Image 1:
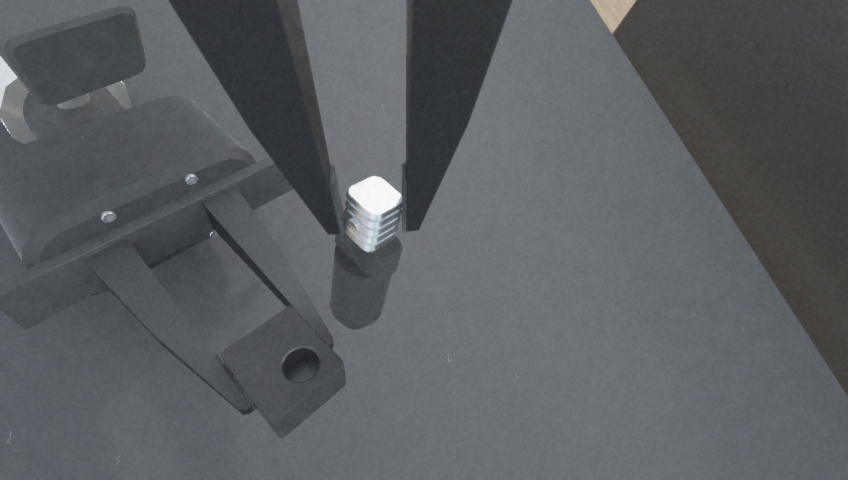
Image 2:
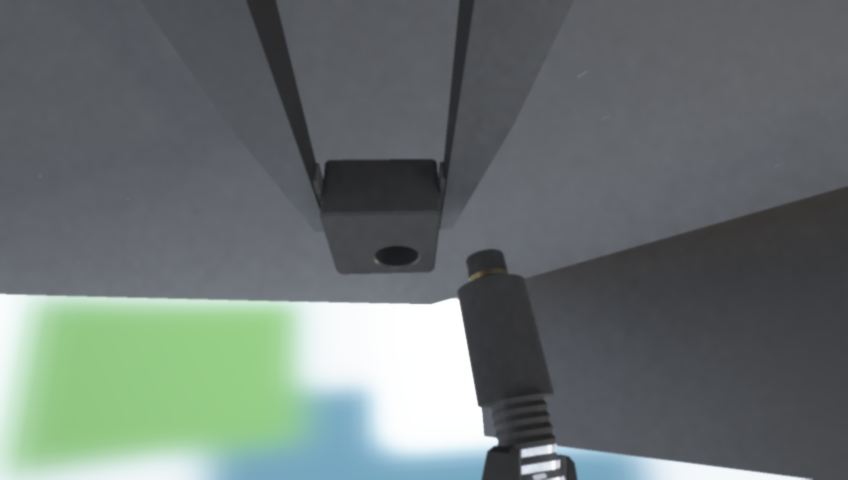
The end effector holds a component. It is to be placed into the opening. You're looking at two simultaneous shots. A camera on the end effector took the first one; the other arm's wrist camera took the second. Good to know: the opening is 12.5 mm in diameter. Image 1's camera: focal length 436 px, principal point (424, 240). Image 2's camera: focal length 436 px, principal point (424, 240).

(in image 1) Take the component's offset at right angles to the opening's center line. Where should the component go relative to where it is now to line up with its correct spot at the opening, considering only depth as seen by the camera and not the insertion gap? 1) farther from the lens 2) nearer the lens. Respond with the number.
2
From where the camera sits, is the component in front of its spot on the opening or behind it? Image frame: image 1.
behind
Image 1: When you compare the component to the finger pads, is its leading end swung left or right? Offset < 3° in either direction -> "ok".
Left
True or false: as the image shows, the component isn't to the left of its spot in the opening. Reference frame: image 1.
True
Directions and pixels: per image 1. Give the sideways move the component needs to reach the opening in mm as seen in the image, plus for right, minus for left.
-21 mm
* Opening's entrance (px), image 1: (301, 363)
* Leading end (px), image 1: (354, 317)
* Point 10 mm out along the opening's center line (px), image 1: (297, 351)
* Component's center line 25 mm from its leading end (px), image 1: (361, 279)
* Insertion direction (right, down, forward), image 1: [-0.09, 0.64, 0.76]
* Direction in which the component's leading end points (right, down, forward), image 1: [-0.21, 0.64, 0.74]
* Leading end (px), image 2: (484, 257)
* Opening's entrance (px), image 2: (396, 257)
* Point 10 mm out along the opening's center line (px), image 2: (397, 289)
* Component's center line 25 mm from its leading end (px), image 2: (503, 343)
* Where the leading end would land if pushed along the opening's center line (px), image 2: (484, 253)
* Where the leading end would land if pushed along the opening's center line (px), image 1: (354, 318)
